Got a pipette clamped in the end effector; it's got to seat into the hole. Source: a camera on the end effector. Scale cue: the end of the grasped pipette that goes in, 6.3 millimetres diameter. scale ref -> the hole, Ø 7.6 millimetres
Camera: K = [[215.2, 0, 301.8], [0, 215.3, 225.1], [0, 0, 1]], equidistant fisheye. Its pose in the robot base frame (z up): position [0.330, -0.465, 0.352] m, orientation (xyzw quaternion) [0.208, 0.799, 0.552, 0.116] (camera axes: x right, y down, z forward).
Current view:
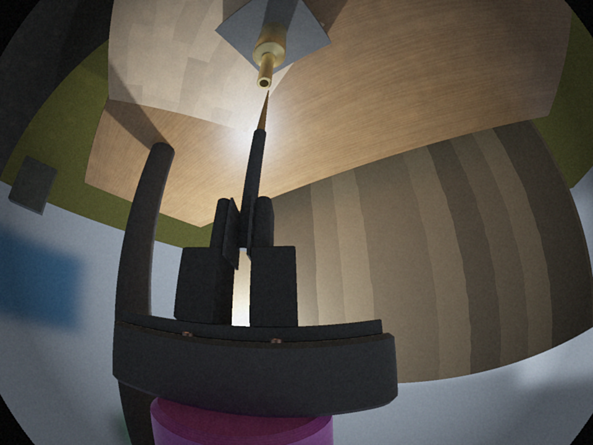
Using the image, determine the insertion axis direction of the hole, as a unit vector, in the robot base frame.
[0.00, 0.00, -1.00]
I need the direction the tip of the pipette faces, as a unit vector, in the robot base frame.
[-0.05, 0.02, -1.00]
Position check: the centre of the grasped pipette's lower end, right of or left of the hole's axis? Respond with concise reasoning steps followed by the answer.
Tip at (268, 90), hole at (264, 83)
Gap along the axis ≈ 0.2 mm
Pushed straight in, it lands at (268, 90)
Its miss has a component of 5.5 px right
Scale that way ≈ 1.25 px/mm
Offset = 5.5 / 1.25 = 4.4 mm
Answer: Right
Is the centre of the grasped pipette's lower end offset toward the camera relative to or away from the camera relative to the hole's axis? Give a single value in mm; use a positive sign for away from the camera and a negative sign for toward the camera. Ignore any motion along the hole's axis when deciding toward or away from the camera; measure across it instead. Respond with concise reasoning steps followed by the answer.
Tip at (268, 90), hole at (264, 83)
Gap along the axis ≈ 0.2 mm
Pushed straight in, it lands at (268, 90)
Its miss has a component of 6.7 px away from the camera
Scale that way ≈ 1.0 px/mm
Offset = 6.7 / 1.0 = 6.7 mm
Answer: 6.7
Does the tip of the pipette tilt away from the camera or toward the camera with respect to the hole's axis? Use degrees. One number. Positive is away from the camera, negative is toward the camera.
-1
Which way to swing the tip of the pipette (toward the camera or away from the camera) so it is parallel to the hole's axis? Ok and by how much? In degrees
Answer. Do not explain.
1 degree away
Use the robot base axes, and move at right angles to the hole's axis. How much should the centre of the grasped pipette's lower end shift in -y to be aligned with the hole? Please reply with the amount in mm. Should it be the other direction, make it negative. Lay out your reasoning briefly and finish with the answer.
Move right ≈ -4.4 mm, along [-0.76, 0.65, 0.00]
Move away from the camera ≈ -6.7 mm, along [0.65, 0.76, 0.00]
y: -4.4 × 0.65 + -6.7 × 0.76 = -8.0 mm
Answer: 8.0
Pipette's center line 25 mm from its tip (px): (264, 108)
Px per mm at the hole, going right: 1.3
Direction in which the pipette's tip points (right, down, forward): [0.01, -0.93, 0.36]
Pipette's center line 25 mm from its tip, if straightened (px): (266, 108)
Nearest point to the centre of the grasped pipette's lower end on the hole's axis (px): (264, 83)
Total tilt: 3 degrees
